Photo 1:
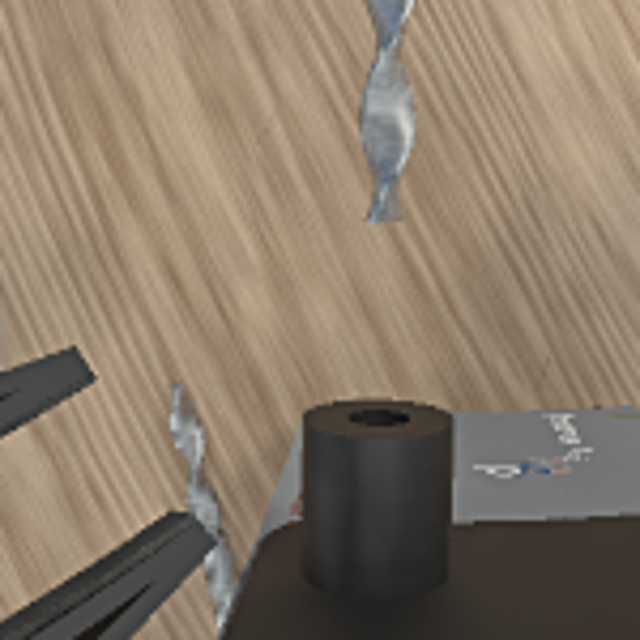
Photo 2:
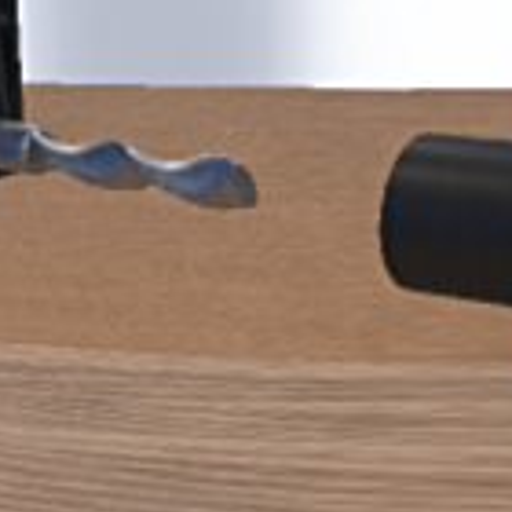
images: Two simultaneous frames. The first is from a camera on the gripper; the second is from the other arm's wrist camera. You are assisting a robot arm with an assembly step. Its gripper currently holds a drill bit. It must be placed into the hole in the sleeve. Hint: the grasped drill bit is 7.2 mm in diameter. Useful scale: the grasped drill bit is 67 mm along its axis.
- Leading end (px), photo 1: [384, 221]
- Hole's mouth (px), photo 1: [378, 417]
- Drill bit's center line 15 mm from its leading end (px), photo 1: [387, 101]
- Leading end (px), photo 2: [246, 185]
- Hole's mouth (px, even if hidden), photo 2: [421, 211]
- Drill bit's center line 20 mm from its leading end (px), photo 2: [128, 166]
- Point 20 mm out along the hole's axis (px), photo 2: [281, 192]
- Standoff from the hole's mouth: 25.6 mm
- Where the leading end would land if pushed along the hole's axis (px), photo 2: [422, 210]
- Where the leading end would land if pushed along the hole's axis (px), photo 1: [380, 418]
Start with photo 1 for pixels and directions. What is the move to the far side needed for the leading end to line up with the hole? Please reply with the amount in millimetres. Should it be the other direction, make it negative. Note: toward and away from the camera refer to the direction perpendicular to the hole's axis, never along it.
0.1
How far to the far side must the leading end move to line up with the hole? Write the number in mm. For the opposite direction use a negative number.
0.1
